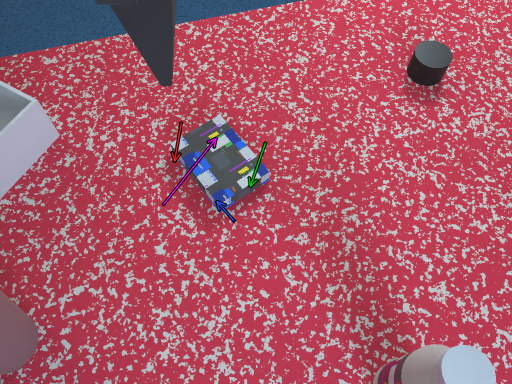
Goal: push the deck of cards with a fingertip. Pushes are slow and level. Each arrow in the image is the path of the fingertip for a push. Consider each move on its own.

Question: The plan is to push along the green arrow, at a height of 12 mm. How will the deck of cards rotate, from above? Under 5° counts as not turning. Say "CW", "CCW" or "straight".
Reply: CW

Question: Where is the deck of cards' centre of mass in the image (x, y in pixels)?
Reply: (219, 161)

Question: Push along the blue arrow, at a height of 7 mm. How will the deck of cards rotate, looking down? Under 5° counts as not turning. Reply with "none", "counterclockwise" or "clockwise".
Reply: clockwise

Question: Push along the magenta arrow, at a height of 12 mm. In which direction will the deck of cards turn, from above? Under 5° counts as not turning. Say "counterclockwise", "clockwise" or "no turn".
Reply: clockwise
